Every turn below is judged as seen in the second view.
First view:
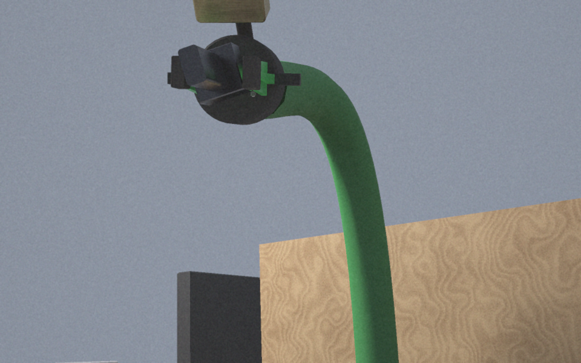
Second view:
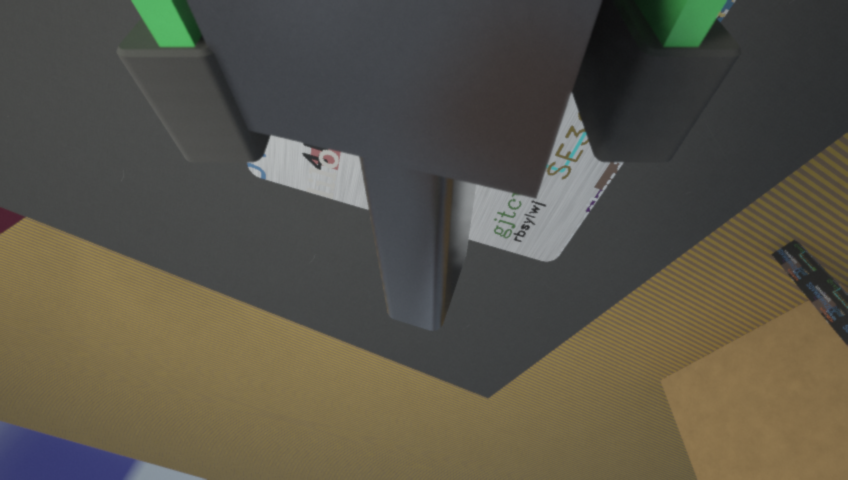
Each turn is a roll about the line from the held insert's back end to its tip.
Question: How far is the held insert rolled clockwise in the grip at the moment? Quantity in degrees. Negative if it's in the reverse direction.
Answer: +19

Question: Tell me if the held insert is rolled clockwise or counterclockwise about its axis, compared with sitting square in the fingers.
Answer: Clockwise

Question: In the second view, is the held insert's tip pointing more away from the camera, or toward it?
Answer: Away
